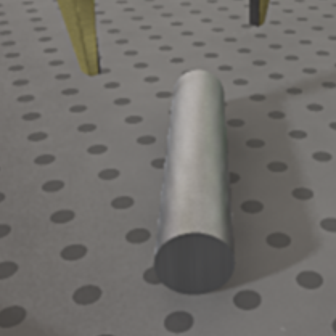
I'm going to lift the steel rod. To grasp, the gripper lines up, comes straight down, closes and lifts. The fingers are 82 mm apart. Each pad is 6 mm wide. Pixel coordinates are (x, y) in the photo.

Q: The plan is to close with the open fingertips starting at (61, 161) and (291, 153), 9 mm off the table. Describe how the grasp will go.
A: It's held firmly, and lifts cleanly.
